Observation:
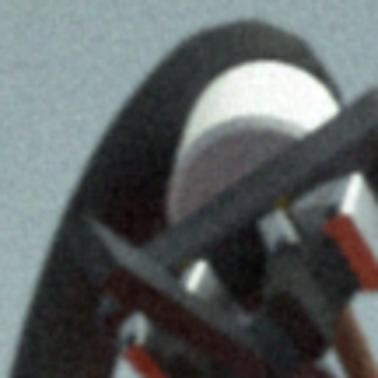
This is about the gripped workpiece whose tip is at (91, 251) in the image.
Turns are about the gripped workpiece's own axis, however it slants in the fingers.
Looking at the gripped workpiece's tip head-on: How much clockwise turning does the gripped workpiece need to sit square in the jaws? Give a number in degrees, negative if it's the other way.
19

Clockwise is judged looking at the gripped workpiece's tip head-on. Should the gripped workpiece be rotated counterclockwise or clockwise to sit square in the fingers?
clockwise
